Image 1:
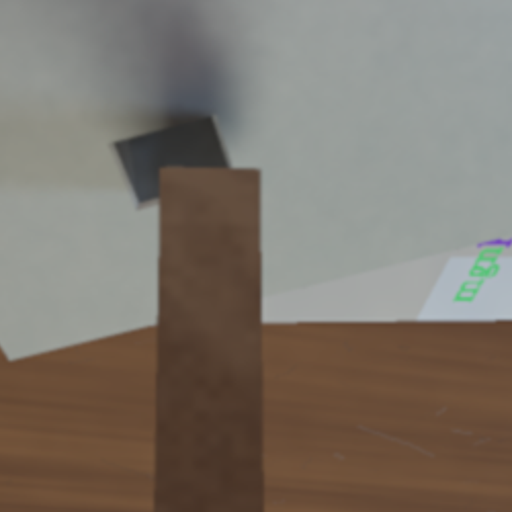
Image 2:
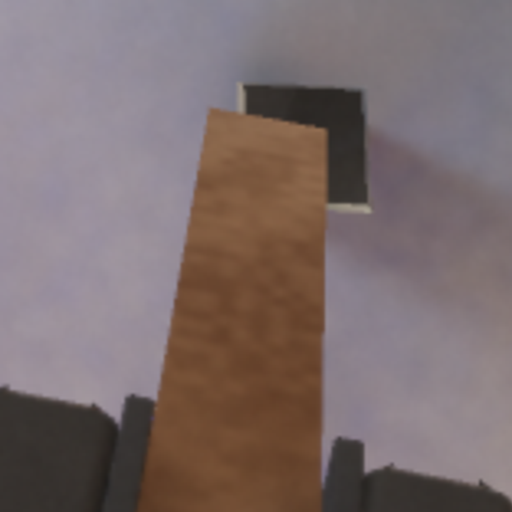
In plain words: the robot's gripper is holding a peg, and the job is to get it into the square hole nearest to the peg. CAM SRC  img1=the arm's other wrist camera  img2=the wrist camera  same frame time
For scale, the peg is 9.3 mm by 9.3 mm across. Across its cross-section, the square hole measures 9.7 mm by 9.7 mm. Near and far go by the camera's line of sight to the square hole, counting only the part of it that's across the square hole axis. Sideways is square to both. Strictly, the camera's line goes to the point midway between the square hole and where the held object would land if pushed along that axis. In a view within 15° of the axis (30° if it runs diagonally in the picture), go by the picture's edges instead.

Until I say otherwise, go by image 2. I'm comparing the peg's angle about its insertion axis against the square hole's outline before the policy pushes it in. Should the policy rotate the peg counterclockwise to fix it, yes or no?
Yes.
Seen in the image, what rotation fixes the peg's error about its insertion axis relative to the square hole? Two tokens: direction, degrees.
anticlockwise 12.4
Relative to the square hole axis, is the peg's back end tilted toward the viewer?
Yes
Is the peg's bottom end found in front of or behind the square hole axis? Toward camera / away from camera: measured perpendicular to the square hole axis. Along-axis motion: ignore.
Behind
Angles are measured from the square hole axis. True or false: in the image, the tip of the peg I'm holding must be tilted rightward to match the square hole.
True
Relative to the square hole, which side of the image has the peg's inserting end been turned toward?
Left
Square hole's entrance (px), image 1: [174, 164]
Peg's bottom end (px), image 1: [210, 194]
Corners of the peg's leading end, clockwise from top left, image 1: [166, 167], [254, 168], [251, 220], [168, 219]
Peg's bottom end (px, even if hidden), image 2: [258, 170]
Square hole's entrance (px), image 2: [304, 147]
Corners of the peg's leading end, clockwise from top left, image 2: [215, 112], [318, 132], [301, 228], [199, 209]
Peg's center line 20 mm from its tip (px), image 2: [244, 305]
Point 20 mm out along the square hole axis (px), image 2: [254, 274]
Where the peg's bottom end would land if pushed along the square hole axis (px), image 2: [269, 145]
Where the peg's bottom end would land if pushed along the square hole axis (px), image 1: [203, 156]
